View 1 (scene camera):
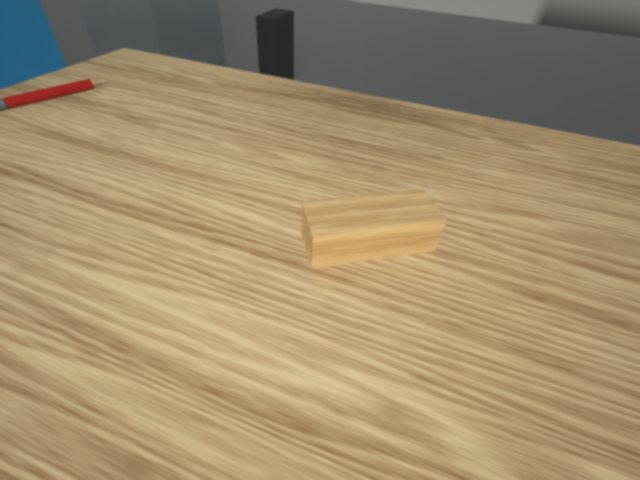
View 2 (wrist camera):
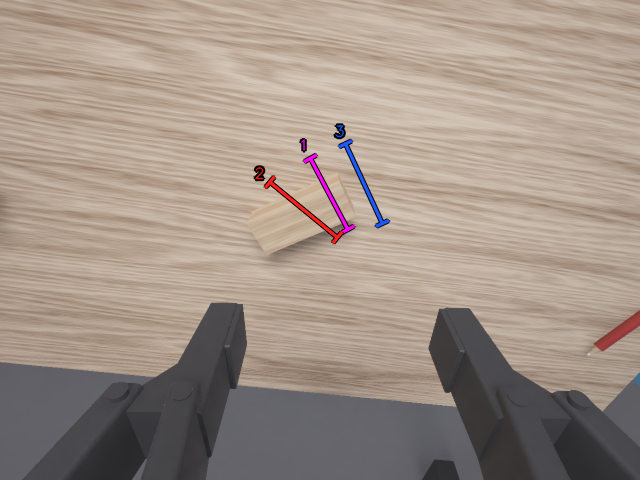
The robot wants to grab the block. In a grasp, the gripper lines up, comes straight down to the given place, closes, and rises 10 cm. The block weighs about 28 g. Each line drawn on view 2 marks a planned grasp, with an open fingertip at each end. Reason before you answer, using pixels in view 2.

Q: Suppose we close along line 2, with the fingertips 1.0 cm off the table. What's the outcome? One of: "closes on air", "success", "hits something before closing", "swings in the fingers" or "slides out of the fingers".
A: Open fingertips: (269, 182) and (337, 237)
Way in: clear.
The fingers overlap it by 1.3 cm from their tips.
Width at the pads: 3.7 cm
Once gripped, the pads press on it head-on.
Weight: about 28 g
Center of mass: (301, 214), 0.3 cm horizontally from the middle of where it's gripped
The pads can hold that.
Answer: success
